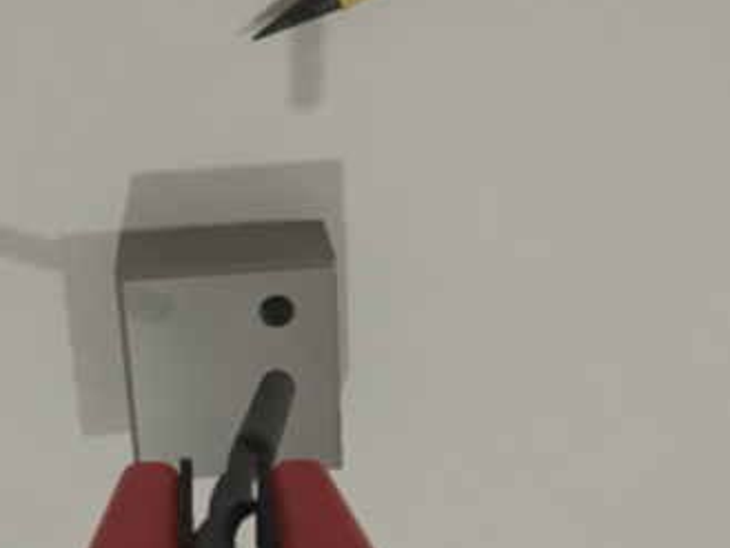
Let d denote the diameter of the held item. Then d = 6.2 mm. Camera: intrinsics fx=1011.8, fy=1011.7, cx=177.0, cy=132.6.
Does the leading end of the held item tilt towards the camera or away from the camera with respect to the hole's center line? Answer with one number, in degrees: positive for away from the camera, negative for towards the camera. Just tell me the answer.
+18
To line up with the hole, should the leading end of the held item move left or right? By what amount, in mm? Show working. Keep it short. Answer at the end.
Leading end at (278, 386), hole at (276, 311)
Gap along the axis ≈ 29.5 mm
Pushed straight in, it lands at (264, 307)
Its miss has a component of 11.6 px left
Scale that way ≈ 5.04 px/mm
Offset = 11.6 / 5.04 = 2.3 mm
Answer: right, 2.3 mm
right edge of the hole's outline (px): (294, 308)
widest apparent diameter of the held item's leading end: 29 px
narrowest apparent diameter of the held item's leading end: 28 px
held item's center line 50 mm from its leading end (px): (238, 495)
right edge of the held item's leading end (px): (292, 384)
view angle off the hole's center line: 28 deg
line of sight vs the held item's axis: 16 deg
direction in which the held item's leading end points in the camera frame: [0.20, -0.02, 0.98]
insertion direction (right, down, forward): [0.00, -0.30, 0.96]
